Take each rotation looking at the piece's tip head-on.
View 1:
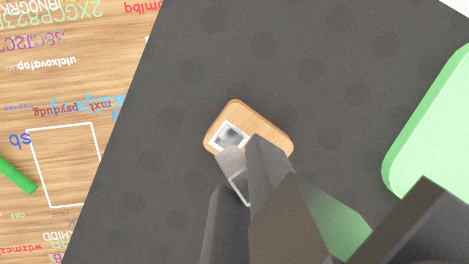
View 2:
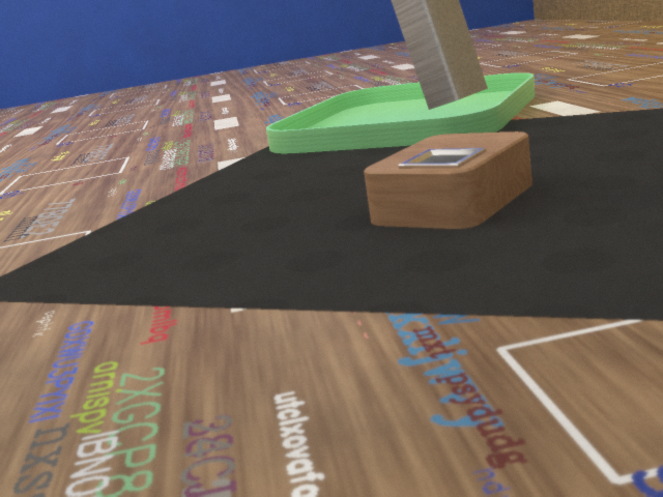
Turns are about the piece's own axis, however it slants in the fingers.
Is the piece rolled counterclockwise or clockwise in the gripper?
Counterclockwise
